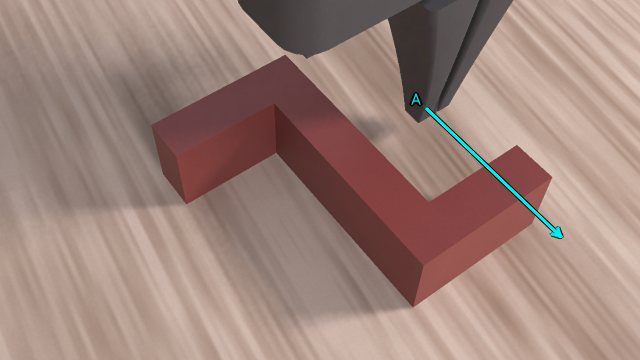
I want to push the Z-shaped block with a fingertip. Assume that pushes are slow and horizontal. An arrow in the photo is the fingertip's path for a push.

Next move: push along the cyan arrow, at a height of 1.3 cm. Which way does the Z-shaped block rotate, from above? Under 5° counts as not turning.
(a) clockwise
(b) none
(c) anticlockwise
a
